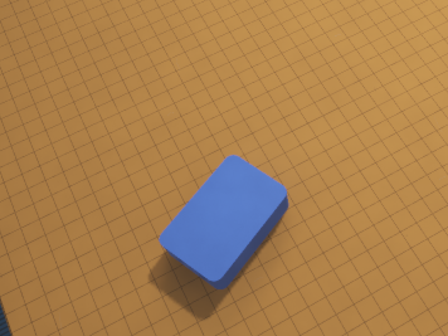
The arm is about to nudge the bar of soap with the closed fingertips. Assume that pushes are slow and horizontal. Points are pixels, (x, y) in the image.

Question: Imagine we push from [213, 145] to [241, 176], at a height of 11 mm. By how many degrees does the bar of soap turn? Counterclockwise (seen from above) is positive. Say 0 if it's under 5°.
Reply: -16
